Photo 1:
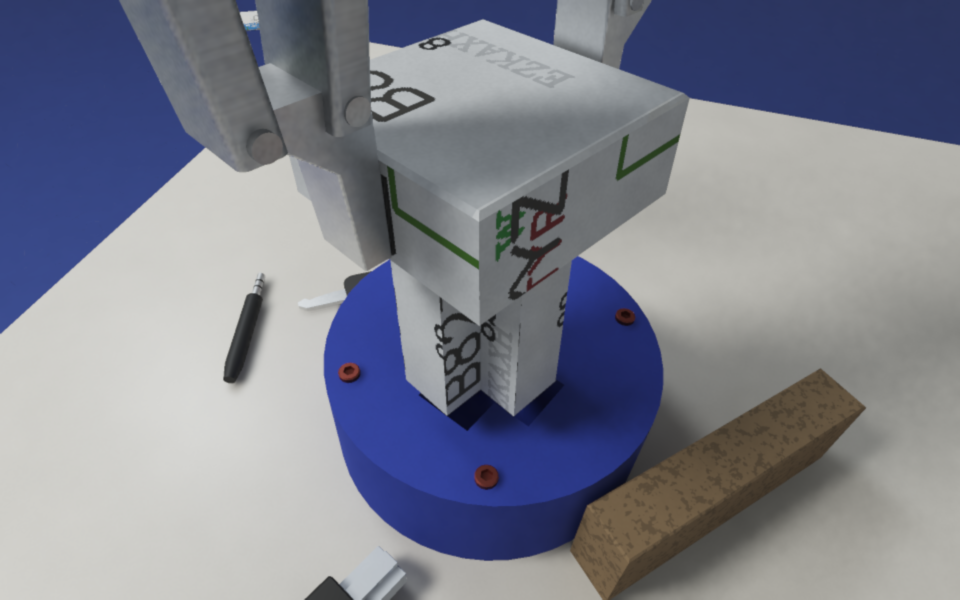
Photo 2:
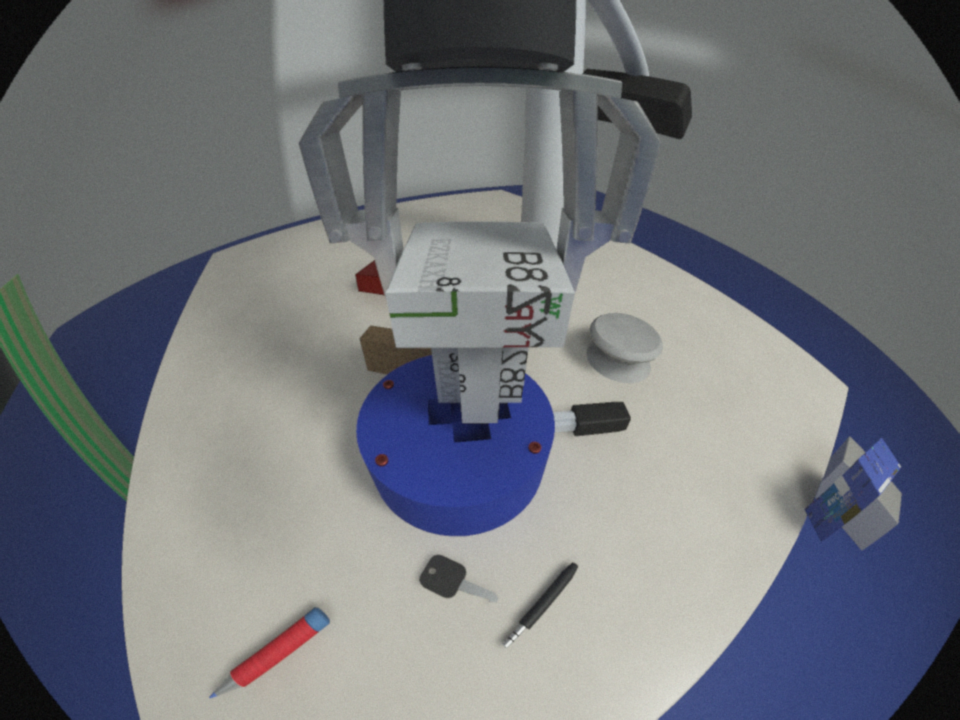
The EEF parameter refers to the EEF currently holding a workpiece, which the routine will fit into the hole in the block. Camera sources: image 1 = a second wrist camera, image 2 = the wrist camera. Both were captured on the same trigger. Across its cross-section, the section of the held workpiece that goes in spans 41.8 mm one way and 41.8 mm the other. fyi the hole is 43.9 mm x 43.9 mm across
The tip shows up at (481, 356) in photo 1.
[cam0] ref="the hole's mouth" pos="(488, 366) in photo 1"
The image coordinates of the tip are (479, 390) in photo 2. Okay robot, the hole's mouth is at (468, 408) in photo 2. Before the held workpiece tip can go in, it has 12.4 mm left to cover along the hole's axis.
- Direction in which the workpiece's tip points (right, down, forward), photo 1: [0.00, 0.72, 0.69]
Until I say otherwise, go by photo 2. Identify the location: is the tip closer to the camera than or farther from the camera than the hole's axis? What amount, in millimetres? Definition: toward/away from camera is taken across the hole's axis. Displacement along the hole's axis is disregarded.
2 mm farther
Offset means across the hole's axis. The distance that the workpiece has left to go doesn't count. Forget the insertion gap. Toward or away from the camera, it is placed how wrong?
Too far away from the camera
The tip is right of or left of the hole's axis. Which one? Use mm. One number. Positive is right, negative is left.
6
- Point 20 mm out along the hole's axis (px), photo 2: (468, 382)
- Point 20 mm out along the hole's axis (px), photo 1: (492, 324)
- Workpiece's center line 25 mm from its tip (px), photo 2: (479, 355)
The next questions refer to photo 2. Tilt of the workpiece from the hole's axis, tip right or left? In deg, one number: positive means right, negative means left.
1
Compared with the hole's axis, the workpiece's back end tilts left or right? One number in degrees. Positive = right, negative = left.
-1
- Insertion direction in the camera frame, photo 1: [-0.04, 0.68, 0.73]
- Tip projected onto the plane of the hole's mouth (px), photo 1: (479, 381)
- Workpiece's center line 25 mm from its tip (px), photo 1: (481, 293)
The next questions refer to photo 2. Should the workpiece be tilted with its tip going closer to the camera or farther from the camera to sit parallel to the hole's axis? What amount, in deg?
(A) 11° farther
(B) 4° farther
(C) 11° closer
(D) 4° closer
D
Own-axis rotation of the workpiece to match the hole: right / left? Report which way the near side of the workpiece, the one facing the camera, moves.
Right
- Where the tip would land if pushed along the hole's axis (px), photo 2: (479, 406)
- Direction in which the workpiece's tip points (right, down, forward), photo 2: [0.00, 0.72, 0.69]
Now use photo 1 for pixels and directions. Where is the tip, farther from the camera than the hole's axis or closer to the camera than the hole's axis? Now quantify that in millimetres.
6 mm closer
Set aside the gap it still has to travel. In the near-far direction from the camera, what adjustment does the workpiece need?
Move it farther from the camera.
